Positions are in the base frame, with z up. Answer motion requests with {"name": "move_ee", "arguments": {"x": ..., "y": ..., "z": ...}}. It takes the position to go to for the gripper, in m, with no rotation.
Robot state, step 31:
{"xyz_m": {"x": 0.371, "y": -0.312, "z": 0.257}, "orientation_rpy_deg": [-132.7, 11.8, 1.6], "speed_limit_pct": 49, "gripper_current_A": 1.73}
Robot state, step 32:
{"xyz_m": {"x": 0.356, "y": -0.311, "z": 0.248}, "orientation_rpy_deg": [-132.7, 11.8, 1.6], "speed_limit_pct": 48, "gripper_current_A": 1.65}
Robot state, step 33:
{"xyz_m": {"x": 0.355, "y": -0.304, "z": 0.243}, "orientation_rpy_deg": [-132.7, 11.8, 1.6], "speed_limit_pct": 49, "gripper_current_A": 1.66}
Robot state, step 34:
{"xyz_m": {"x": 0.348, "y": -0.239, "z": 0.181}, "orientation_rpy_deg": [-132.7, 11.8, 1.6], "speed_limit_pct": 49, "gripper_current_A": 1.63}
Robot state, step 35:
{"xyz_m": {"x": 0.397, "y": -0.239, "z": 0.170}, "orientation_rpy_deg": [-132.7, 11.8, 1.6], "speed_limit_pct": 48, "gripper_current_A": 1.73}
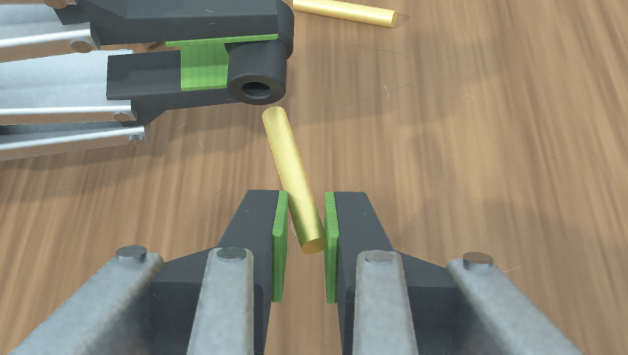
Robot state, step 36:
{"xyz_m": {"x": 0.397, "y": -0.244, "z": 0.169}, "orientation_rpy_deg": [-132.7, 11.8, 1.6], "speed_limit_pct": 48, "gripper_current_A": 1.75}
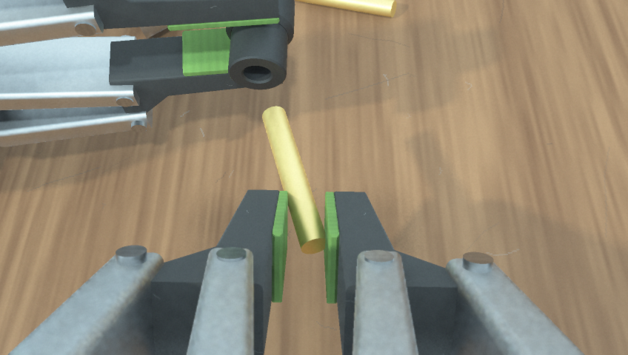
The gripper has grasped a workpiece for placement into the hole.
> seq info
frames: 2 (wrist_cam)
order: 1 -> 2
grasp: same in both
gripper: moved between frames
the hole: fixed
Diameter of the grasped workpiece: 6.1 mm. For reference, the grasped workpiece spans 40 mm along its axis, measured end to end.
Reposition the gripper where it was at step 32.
{"name": "move_ee", "arguments": {"x": 0.356, "y": -0.311, "z": 0.248}}
